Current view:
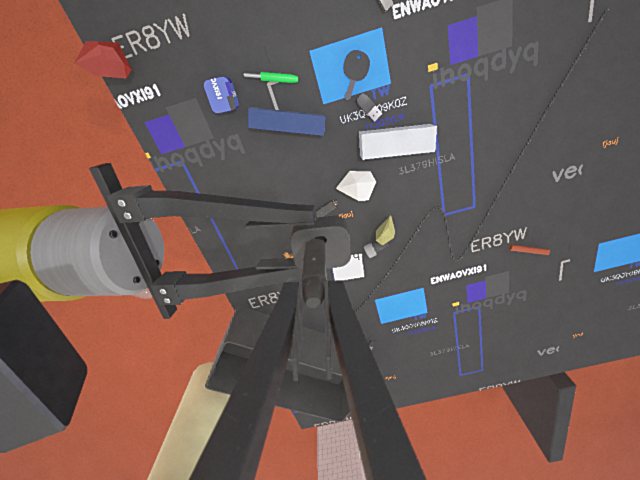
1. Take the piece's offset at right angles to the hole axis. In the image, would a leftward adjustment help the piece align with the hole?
No
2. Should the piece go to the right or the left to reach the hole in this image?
The right
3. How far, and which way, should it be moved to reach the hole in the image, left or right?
2.8 mm right
